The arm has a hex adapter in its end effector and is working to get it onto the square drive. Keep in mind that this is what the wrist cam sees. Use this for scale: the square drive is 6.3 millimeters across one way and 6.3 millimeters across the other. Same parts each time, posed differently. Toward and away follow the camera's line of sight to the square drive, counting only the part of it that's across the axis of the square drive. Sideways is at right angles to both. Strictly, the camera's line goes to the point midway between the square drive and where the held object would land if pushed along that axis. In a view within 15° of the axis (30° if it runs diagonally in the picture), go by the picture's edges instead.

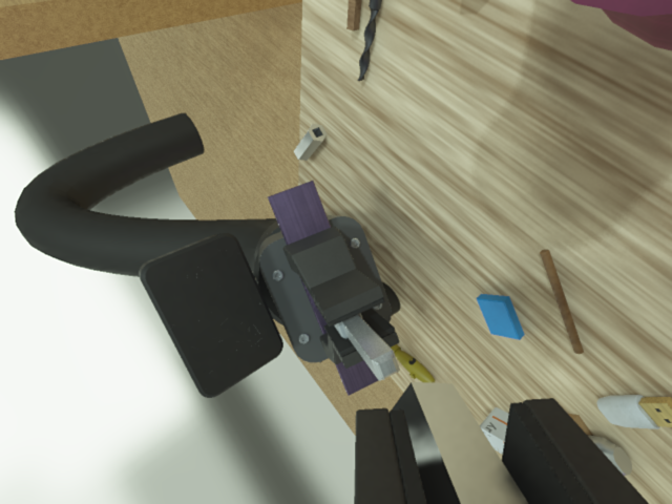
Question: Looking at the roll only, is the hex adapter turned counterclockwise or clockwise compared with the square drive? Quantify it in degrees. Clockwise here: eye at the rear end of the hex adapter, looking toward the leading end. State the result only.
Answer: 6° counterclockwise
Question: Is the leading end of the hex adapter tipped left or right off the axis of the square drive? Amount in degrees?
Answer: 11° right
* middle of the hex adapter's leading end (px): (428, 415)
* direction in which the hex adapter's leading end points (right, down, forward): [-0.02, -0.14, 0.99]

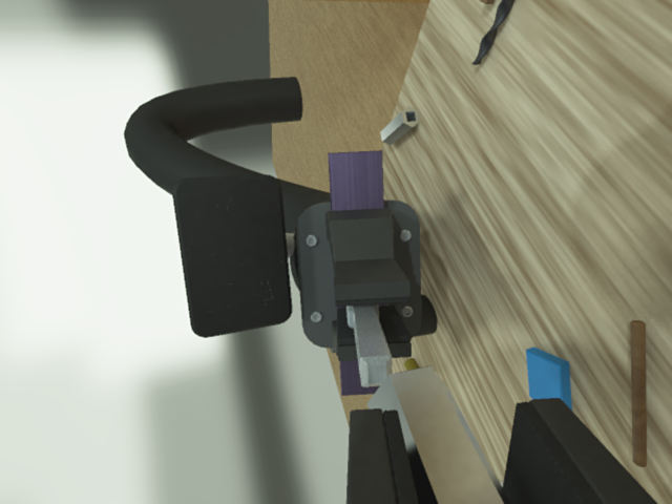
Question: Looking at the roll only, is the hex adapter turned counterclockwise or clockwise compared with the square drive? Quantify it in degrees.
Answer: 28° clockwise
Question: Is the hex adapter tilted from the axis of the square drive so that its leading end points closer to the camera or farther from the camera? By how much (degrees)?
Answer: 24° closer
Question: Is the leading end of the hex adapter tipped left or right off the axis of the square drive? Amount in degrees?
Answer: 4° left
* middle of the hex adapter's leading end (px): (407, 393)
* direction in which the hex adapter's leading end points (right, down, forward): [-0.20, -0.50, 0.85]

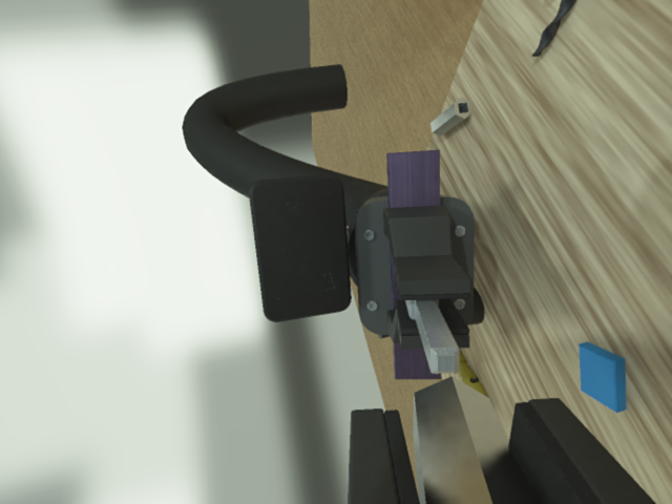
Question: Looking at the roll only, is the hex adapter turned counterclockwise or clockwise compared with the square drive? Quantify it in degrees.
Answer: 3° clockwise
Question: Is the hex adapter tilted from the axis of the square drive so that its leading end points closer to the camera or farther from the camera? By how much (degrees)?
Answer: 2° farther
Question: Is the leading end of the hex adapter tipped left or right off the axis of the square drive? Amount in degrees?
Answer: 2° right
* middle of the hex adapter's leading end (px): (449, 413)
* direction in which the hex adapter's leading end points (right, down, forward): [0.14, -0.16, 0.98]

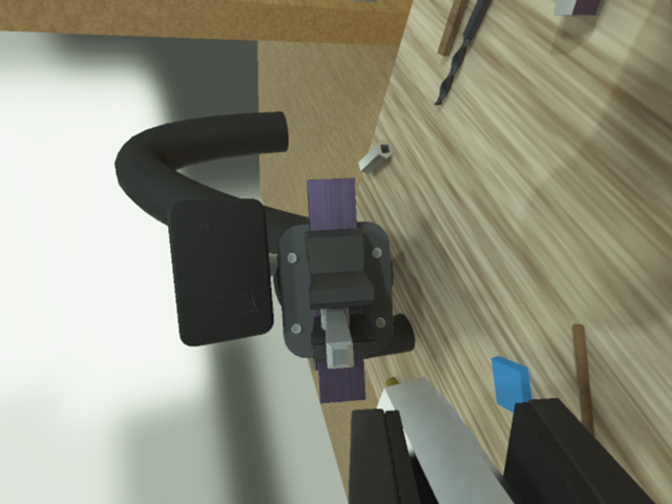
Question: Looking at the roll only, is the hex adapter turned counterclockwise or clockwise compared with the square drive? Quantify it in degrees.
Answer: 21° clockwise
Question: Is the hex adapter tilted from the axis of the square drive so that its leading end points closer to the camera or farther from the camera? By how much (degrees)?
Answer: 9° closer
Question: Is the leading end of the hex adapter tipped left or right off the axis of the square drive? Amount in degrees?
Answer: 4° left
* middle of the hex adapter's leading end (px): (409, 412)
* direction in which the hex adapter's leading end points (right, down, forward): [-0.17, -0.20, 0.97]

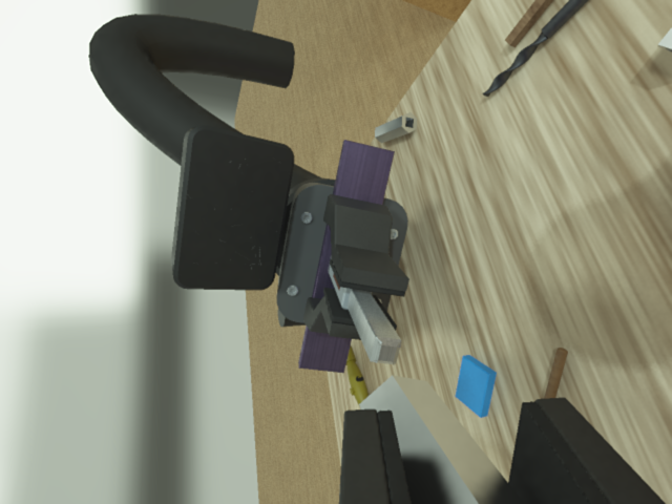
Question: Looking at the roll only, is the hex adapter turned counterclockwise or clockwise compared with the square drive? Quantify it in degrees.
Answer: 21° counterclockwise
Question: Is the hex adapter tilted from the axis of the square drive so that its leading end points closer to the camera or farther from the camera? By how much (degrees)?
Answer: 8° closer
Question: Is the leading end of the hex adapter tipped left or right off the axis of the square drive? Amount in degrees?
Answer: 5° left
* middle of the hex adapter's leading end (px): (395, 408)
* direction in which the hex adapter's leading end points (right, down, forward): [-0.29, -0.28, 0.92]

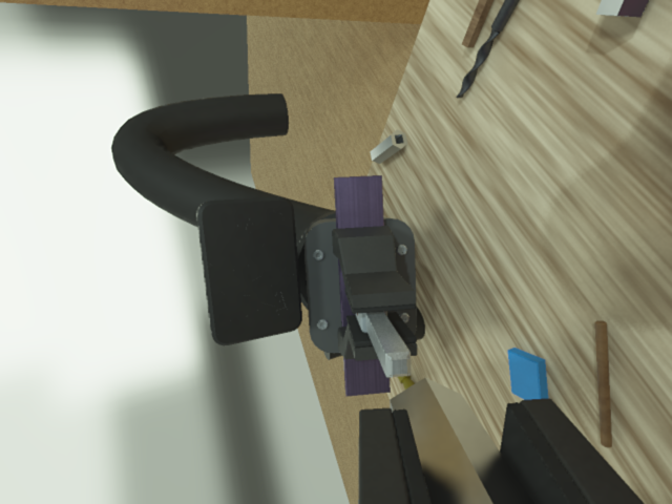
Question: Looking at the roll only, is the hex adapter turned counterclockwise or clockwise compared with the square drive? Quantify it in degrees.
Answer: 0°
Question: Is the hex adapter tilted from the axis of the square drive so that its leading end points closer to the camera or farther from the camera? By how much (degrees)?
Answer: 1° closer
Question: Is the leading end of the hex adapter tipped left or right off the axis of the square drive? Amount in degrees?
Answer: 3° right
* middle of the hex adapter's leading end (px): (425, 414)
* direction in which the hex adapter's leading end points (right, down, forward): [-0.04, -0.15, 0.99]

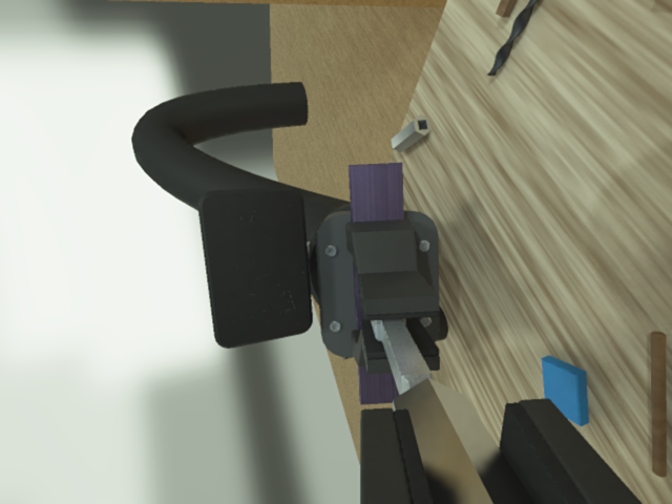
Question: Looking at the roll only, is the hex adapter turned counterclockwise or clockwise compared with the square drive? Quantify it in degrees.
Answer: 0°
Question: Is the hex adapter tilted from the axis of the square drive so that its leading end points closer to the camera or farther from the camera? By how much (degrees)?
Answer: 0°
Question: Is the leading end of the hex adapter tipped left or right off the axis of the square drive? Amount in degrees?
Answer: 0°
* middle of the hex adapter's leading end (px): (428, 415)
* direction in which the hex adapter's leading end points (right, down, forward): [-0.02, -0.14, 0.99]

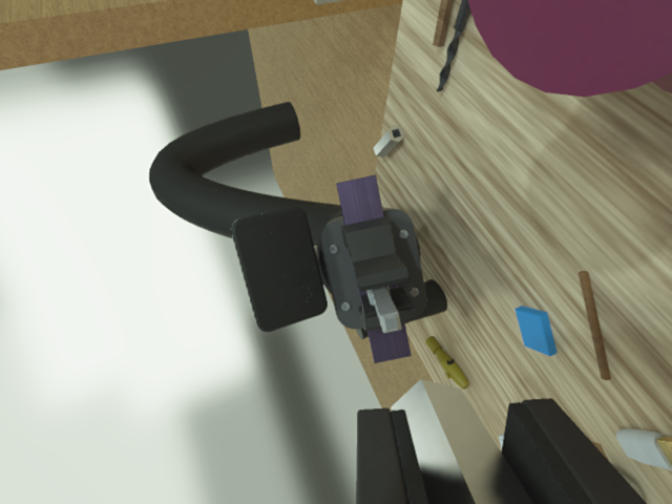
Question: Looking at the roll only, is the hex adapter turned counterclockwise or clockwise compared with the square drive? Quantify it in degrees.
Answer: 4° counterclockwise
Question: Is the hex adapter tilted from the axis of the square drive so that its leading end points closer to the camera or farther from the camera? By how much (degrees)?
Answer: 0°
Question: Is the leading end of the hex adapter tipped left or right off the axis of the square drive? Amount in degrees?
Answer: 0°
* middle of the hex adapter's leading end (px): (430, 415)
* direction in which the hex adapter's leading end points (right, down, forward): [0.00, -0.13, 0.99]
